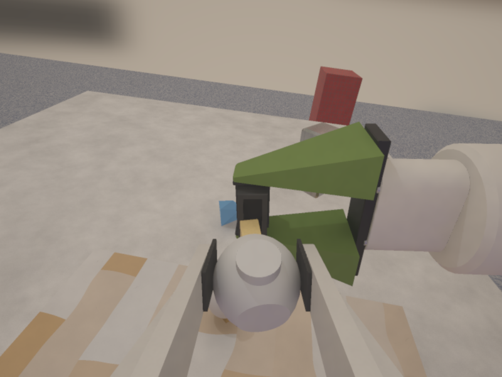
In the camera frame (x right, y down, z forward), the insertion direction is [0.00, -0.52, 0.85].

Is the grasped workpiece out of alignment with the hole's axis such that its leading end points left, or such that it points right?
Left

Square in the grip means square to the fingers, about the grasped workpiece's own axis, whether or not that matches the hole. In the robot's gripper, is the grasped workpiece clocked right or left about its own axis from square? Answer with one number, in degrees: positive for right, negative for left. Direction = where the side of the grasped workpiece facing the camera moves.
1

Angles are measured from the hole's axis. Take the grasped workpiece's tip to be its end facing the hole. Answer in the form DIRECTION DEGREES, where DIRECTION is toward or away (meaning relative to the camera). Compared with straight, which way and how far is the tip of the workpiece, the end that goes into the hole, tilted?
toward 9

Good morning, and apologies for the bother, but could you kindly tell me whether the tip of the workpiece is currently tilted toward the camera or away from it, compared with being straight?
Toward

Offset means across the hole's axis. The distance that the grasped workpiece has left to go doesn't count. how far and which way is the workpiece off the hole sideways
1.7 mm left

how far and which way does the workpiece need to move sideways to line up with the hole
1.7 mm right

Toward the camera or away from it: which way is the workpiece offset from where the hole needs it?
Away

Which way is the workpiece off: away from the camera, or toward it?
away

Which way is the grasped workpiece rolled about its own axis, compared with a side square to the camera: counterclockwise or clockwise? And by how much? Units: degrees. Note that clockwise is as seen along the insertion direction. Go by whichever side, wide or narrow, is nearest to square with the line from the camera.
Clockwise, 6°
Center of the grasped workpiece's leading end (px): (248, 234)
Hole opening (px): (252, 217)
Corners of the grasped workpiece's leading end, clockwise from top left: (240, 220), (257, 219), (256, 246), (241, 248)
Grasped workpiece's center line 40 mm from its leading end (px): (262, 312)
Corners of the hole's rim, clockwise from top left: (242, 199), (262, 199), (261, 233), (243, 233)
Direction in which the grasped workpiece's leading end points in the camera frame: [-0.15, -0.64, 0.75]
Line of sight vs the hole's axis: 37°
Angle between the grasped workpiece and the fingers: 28°
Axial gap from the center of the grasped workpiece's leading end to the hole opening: 11.5 mm
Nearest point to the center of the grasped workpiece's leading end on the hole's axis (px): (252, 231)
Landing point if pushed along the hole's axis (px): (249, 219)
